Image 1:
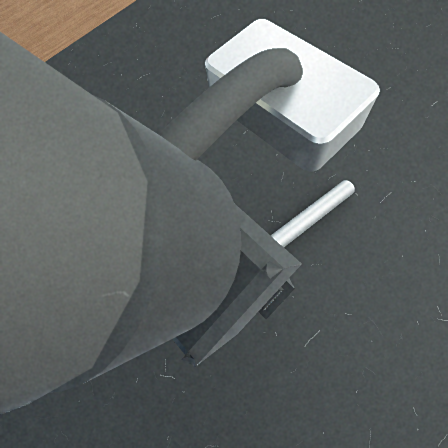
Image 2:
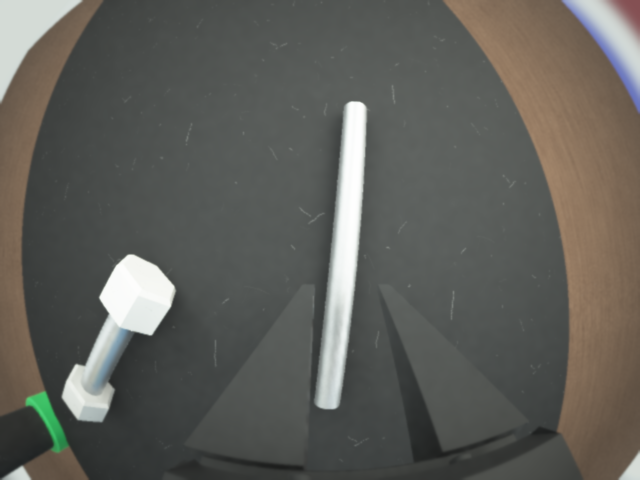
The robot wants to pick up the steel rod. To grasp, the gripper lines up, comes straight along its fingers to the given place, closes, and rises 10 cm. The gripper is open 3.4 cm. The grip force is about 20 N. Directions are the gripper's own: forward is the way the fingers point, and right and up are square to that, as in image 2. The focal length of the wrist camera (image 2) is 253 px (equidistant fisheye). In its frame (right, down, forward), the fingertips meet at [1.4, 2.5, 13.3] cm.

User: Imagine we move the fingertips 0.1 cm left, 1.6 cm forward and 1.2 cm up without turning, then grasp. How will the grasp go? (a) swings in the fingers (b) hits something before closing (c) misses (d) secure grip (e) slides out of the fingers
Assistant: c
